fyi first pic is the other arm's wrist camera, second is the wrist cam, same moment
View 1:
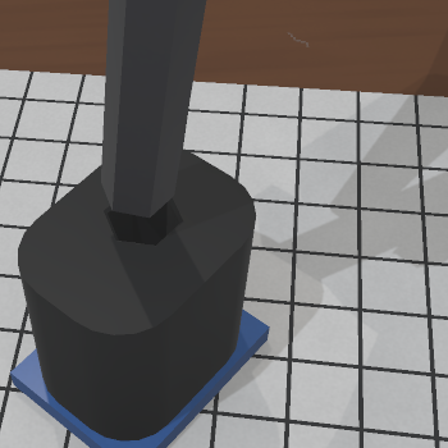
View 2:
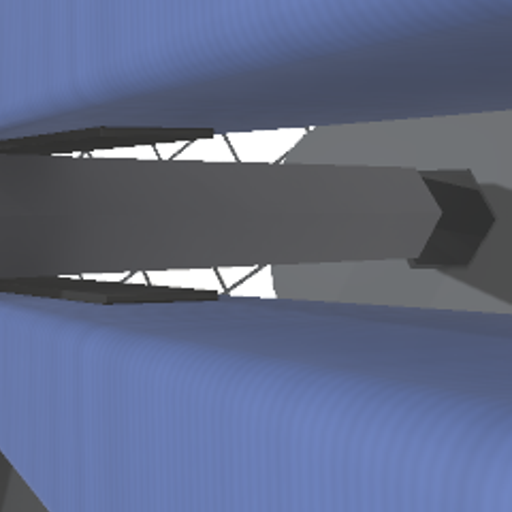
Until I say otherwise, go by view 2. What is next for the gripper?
Swing the held part's back end 6.3 deg up in the image, pivoting on its tip. Shift the held part 0.12 cm toward the camera. Then push it straight in.
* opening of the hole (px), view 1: [143, 216]
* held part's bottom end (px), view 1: [137, 190]
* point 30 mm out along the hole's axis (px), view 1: [140, 53]
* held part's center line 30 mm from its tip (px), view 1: [154, 24]
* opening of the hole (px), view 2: [439, 219]
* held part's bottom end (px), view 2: [393, 212]
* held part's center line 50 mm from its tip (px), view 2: [47, 215]
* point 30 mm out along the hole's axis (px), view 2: [267, 185]
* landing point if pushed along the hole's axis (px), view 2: [428, 219]
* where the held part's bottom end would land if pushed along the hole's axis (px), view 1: [138, 221]
